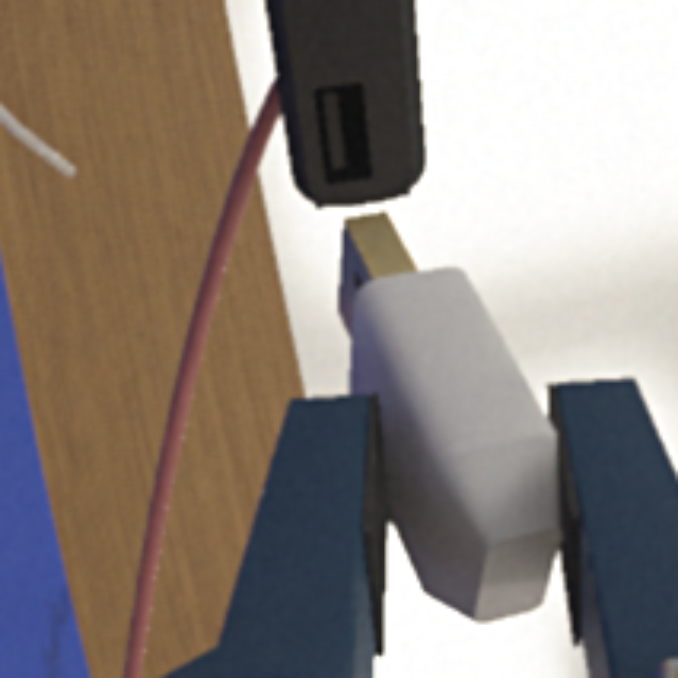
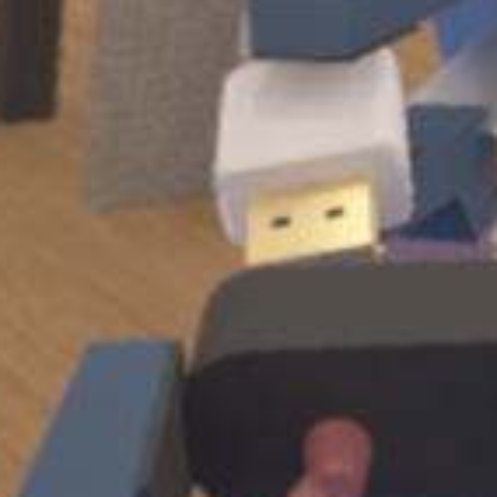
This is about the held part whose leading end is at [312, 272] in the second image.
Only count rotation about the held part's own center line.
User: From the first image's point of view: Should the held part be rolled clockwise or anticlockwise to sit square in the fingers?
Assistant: Anticlockwise

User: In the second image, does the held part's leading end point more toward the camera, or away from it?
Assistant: Toward
